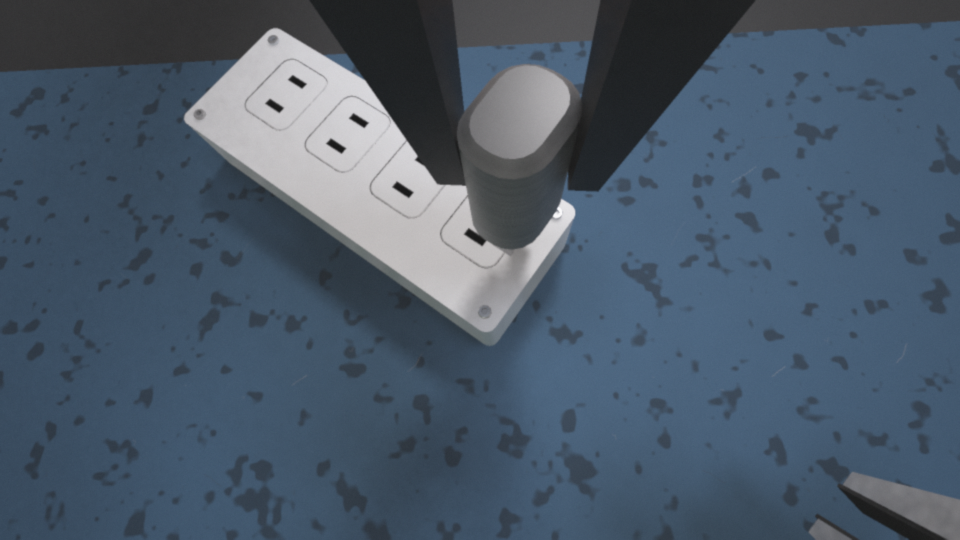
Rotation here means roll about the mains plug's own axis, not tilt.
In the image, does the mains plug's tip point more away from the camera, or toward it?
away
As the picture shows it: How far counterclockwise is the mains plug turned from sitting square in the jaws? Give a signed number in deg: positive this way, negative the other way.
-30.7
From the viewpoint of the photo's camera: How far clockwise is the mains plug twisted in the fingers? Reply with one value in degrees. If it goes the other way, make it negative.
30.7
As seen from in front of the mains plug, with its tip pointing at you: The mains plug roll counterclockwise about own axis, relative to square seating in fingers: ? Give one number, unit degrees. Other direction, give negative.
30.7
